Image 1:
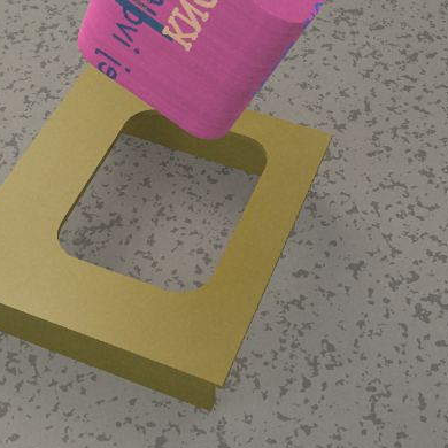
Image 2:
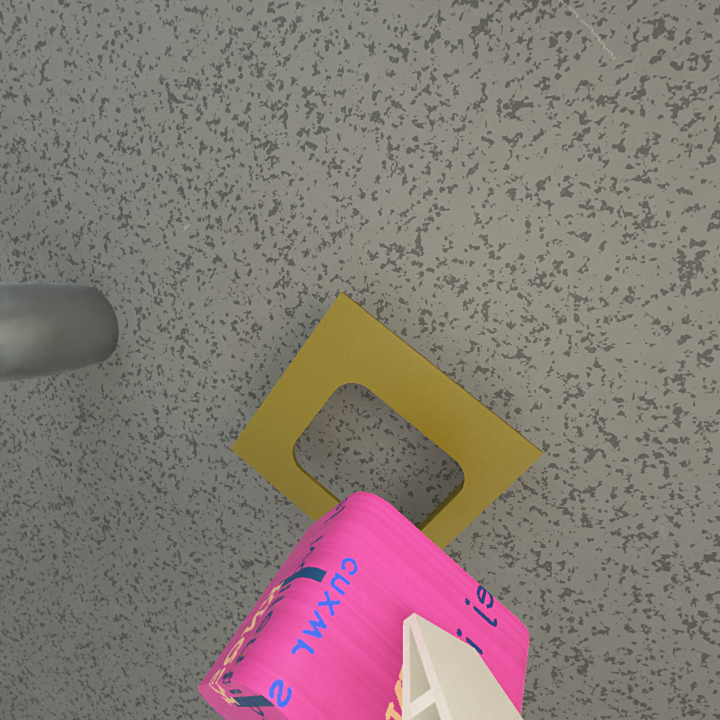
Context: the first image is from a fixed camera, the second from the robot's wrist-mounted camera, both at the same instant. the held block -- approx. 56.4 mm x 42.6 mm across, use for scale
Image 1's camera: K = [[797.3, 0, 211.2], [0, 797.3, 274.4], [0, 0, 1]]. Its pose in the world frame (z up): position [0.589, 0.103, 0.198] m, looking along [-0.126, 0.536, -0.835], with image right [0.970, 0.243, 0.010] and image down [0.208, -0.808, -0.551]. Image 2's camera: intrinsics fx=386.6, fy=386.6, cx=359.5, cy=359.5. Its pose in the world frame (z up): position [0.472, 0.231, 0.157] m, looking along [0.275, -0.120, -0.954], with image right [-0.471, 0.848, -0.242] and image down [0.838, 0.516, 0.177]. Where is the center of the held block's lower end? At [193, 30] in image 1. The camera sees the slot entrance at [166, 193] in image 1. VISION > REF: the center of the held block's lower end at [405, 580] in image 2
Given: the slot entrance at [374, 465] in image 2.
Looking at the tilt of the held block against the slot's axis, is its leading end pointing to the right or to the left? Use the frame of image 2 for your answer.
Right
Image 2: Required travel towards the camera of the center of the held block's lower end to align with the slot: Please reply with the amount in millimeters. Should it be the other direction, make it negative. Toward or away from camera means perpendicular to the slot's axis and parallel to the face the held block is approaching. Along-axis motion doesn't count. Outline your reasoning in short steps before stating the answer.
Image 2: leading end at [405, 580], slot at [374, 465]
Image 1: leading end at [193, 30], slot at [166, 193]
Let g be the gap along the axis, d the offset away from image 2's camera, and s the offset to the right in image 2
s ≈ 20.1 mm
In image 2 it looks 23.5 mm out along the axis: 0.47 g + 0.87 d - 0.12 s = 23.5
In image 1 it looks 40.8 mm out along the axis: 0.63 g - 0.06 d + 0.77 s = 40.8
Solving: g = 40.9 mm, d = 7.7 mm
Answer: 7.7
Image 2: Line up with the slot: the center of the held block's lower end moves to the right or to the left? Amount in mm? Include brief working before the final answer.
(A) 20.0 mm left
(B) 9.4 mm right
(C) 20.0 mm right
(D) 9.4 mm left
Leading end at [405, 580], slot at [374, 465]
Gap along the axis ≈ 40.6 mm
Pushed straight in, it lands at [419, 502]
Its miss has a component of 54.1 px to the right
Scale that way ≈ 2.7 px/mm
Offset = 54.1 / 2.7 = 20.0 mm
Answer: A
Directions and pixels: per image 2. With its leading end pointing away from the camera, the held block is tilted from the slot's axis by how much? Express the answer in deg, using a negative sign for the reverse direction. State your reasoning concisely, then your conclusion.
If it were straight, the held block would be seen about 40° from end-on
It's seen about 62° from end-on
Its tail end leans 62 - 40 = 22° further from the camera, so its leading end points nearer to the camera
Answer: -22
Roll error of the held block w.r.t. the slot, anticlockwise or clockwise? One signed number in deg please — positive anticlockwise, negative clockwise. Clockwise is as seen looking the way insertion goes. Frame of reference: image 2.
-3
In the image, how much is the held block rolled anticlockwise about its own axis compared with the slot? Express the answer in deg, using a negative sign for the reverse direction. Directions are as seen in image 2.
-3
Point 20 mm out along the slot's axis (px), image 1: [163, 145]
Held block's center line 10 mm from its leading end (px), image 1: [207, 4]
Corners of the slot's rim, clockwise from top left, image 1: [137, 102], [276, 145], [199, 302], [44, 247]
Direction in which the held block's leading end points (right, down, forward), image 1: [-0.38, 0.38, 0.84]
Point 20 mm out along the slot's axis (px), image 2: [361, 492]
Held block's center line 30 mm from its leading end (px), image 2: [354, 705]
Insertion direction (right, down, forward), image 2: [0.24, -0.18, 0.95]
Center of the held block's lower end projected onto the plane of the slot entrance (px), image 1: [194, 141]
